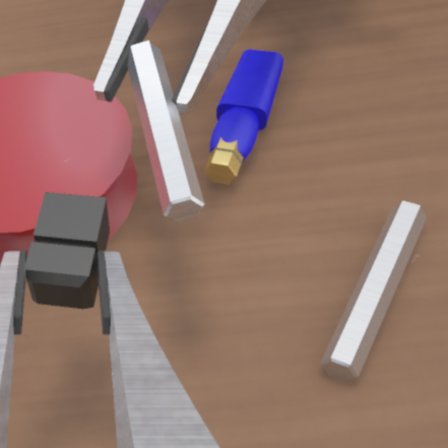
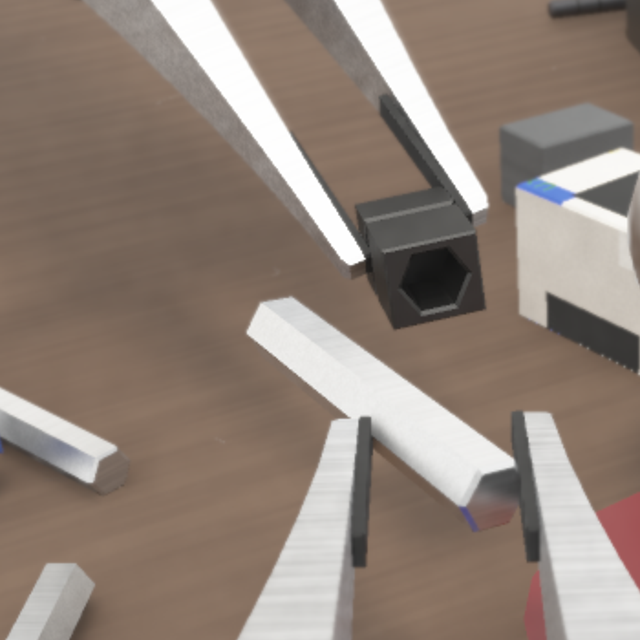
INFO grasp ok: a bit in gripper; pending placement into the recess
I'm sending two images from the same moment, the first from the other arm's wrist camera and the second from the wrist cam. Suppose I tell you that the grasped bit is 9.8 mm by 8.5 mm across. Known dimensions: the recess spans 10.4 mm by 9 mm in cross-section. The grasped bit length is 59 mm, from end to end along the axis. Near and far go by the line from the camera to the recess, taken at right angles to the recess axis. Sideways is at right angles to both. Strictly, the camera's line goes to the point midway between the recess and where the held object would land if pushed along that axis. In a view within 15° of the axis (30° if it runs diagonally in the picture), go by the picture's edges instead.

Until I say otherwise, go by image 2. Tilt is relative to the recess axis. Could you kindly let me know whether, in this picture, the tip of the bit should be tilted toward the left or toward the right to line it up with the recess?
The tip should be tilted toward the right.
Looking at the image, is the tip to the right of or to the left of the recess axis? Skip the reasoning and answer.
Left
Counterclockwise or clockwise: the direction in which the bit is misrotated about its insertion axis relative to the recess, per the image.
clockwise
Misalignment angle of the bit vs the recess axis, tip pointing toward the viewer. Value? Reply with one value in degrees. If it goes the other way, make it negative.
8
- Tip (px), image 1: (184, 211)
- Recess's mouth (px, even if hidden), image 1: (78, 210)
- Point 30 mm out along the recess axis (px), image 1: (100, 118)
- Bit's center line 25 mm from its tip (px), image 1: (164, 137)
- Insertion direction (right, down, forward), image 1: [-0.20, 0.82, -0.53]
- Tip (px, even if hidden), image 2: (275, 325)
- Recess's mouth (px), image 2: (435, 281)
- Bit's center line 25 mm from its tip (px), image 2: (357, 390)
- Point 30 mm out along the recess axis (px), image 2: (486, 362)
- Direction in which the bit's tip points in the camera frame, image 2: [-0.51, -0.42, 0.75]
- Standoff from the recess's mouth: 2.8 mm
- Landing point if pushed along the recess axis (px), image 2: (272, 318)
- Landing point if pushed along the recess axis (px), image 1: (183, 220)
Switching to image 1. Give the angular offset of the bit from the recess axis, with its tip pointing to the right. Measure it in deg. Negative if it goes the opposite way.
17
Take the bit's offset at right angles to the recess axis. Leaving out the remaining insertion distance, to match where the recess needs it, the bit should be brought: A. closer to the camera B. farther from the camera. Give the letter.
B
